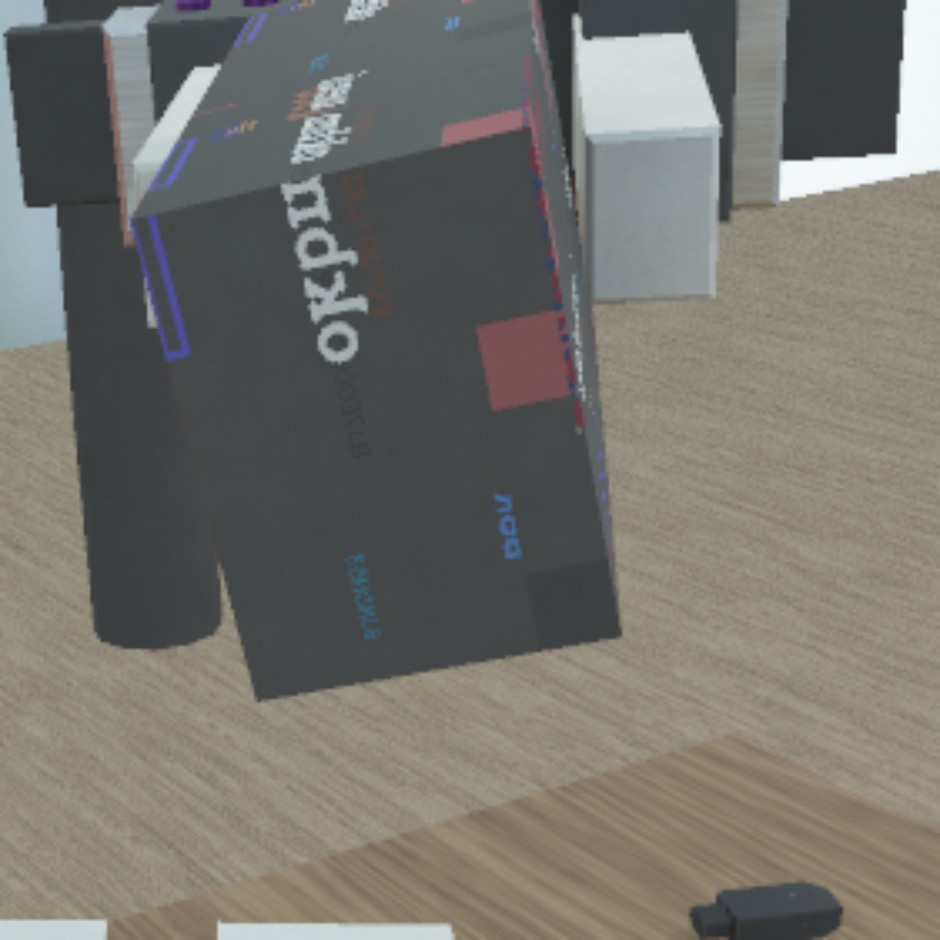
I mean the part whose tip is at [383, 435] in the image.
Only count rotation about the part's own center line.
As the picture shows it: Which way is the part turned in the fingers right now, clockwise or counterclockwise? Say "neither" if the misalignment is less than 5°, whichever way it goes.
counterclockwise
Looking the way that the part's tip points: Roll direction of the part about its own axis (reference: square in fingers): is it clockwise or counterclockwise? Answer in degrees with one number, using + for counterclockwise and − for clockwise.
-9
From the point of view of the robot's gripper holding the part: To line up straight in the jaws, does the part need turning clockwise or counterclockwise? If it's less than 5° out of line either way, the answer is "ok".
counterclockwise
